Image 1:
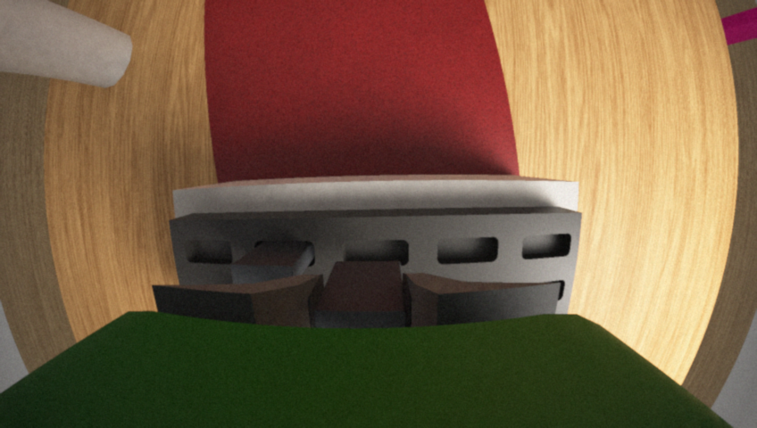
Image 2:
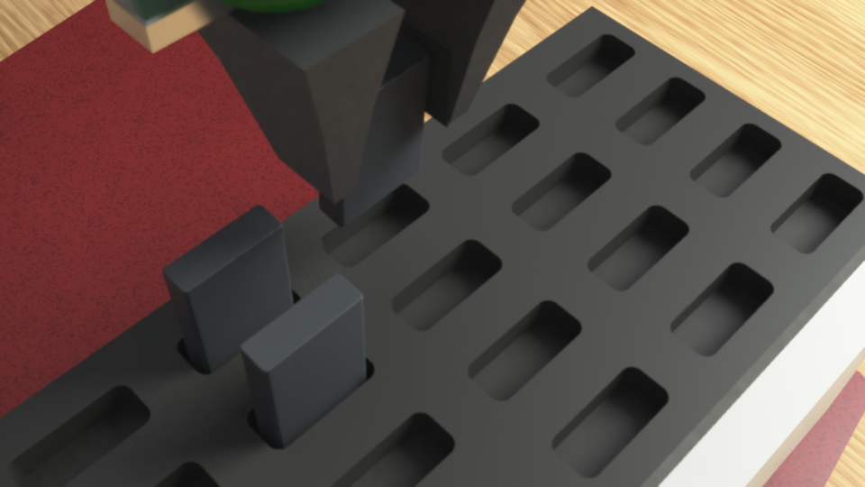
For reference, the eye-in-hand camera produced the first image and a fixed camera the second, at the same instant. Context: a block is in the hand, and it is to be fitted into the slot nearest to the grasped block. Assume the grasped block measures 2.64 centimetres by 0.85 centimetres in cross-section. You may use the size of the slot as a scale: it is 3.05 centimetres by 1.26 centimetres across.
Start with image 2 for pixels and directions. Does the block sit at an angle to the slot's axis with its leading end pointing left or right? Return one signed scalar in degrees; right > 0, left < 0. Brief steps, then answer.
Leading end at [370, 188]
20 mm back along its center line: [371, 133]
If it were straight, that would be at [369, 130]
The difference has a component of 2.2 px right
At about 4.47 px/mm, that's 2.2 / 4.47 = 0.5 mm
Its tail end leans asin(0.5 / 20) = 1° that way, so its leading end points left
Answer: -1

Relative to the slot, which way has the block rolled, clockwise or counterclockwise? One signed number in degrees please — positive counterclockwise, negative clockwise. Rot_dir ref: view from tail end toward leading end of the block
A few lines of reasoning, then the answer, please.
Across its leading end, its midline runs from [329, 218] to [410, 159]
Matched to the slot, that would run from [329, 218] to [410, 159]
So it's rolled about 0°
Answer: 0

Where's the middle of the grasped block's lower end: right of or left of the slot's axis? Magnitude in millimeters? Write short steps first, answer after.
Leading end at [370, 188], slot at [375, 223]
Gap along the axis ≈ 18.2 mm
Pushed straight in, it lands at [371, 234]
Its miss has a component of 3.9 px left
Scale that way ≈ 3.91 px/mm
Offset = 3.9 / 3.91 = 1.0 mm
Answer: left, 1.0 mm

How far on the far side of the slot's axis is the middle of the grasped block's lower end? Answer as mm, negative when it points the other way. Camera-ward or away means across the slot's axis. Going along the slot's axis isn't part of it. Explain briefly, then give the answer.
Image 2: leading end at [370, 188], slot at [375, 223]
Image 1: leading end at [367, 270], slot at [375, 253]
Let g be the gap along the axis, d the offset away from image 2's camera, and s the offset to the right in image 2
s ≈ -1.0 mm
In image 2 it looks 8.6 mm out along the axis: 0.62 g + 0.78 d = 8.6
In image 1 it looks 7.2 mm out along the axis: 0.29 g - 0.76 d + 0.59 s = 7.2
Solving: g = 18.1 mm, d = -3.3 mm
Answer: -3.3

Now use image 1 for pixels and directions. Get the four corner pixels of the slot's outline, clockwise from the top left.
[342, 240], [408, 239], [408, 265], [343, 266]

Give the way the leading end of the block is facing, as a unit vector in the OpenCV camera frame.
[0.02, -0.21, 0.98]

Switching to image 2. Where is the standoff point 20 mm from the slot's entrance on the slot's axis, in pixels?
[374, 172]

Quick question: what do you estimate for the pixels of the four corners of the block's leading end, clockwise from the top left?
[317, 207], [398, 149], [422, 169], [341, 229]

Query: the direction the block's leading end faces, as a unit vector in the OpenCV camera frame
[-0.06, 0.56, 0.83]

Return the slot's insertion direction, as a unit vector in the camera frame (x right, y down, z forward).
[-0.03, 0.61, 0.79]

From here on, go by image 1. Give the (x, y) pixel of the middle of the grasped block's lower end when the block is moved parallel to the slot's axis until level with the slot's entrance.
[369, 257]

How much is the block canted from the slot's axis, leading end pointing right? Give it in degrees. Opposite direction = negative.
1

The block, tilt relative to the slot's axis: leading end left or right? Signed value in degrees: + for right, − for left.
1
